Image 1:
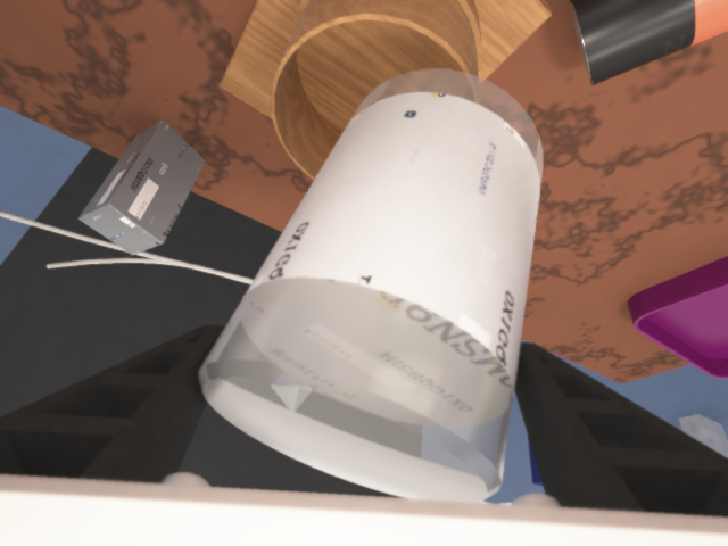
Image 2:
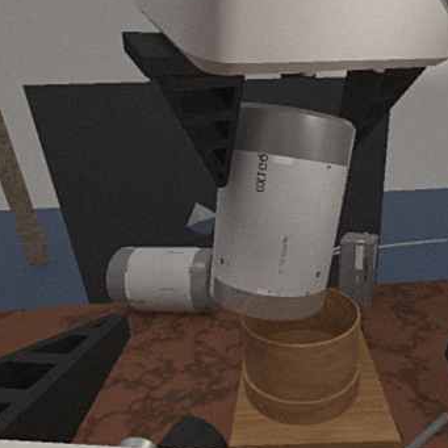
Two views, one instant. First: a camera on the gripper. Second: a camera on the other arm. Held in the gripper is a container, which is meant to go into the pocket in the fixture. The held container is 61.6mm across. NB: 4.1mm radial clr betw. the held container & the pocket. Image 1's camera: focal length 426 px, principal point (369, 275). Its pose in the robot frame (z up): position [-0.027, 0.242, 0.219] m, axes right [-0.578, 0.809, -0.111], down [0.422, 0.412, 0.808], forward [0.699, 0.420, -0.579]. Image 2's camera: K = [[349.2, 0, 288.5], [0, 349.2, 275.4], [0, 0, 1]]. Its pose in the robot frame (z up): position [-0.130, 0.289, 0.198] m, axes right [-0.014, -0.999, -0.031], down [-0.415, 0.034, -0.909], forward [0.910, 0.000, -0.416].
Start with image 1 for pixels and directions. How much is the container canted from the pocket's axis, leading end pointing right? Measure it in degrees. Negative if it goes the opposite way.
12

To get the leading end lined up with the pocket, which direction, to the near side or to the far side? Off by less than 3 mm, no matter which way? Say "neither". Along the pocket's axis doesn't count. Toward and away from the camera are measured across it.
neither

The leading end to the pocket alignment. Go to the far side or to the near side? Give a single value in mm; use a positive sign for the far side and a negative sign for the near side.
1

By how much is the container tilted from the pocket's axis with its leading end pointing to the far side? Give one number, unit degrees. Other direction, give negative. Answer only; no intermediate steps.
1
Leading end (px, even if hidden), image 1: (440, 161)
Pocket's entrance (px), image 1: (373, 127)
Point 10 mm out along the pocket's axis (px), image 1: (370, 145)
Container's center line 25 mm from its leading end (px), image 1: (421, 214)
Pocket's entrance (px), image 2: (299, 310)
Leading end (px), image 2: (266, 298)
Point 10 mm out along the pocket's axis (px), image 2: (299, 295)
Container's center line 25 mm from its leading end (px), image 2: (272, 254)
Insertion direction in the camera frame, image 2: [0.03, 0.91, 0.42]
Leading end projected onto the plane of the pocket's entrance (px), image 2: (268, 324)
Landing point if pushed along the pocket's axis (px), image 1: (441, 129)
